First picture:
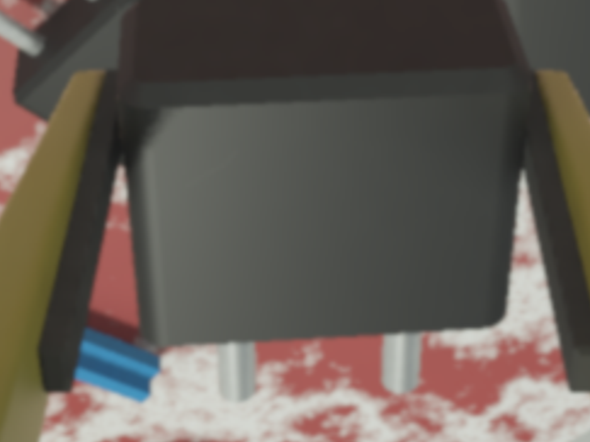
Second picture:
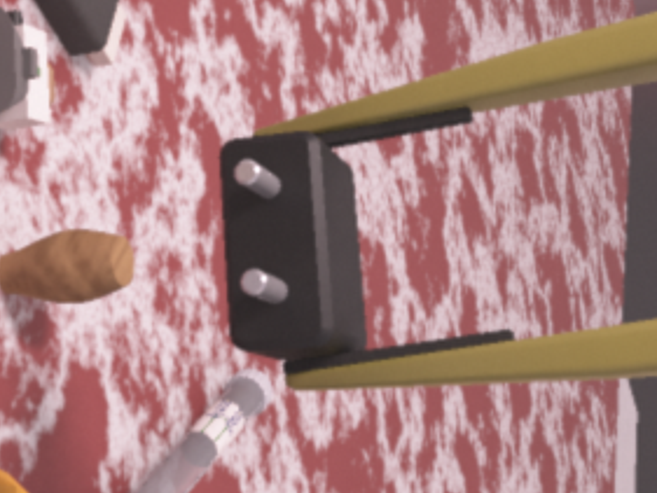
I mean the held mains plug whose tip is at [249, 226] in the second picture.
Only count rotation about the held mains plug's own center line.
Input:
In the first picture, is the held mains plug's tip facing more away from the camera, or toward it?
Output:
Away
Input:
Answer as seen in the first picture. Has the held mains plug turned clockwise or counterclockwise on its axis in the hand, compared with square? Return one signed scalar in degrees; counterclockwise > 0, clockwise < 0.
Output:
5
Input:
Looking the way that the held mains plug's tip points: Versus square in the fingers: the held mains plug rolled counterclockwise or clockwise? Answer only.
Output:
Counterclockwise
